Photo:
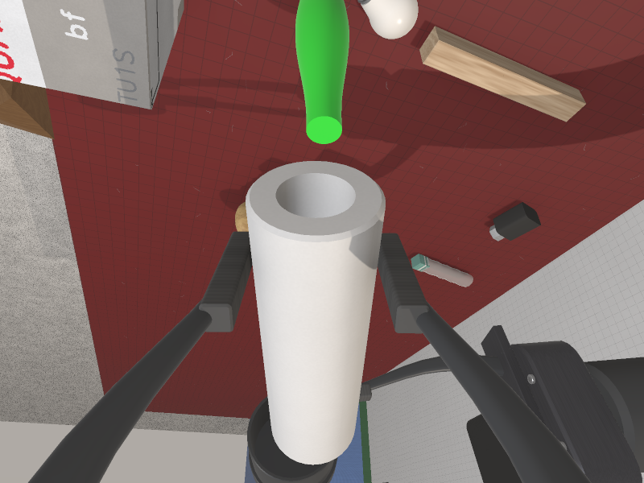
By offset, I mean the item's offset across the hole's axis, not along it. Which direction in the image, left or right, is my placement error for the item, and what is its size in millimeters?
Right, 8.9 mm
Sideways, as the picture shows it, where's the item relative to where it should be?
Too far right
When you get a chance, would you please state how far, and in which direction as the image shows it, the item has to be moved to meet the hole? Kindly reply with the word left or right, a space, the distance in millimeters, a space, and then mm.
left 8.9 mm
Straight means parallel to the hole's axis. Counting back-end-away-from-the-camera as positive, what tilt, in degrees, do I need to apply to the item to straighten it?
-8 degrees
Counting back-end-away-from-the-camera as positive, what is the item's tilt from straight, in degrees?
8 degrees
